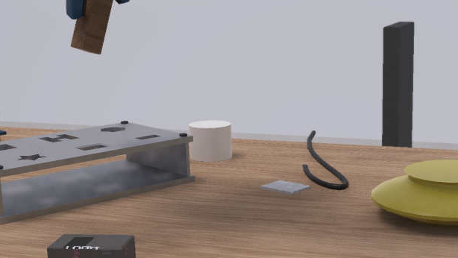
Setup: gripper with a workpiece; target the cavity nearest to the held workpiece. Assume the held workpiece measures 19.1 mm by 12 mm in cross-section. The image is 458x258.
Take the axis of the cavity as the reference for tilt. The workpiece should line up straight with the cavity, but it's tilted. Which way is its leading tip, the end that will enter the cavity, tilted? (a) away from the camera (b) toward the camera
b
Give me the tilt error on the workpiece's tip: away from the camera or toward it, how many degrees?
Toward the camera, 9°
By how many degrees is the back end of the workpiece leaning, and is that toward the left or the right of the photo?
17°, toward the right.
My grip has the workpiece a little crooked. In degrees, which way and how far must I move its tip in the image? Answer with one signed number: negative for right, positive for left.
-17°
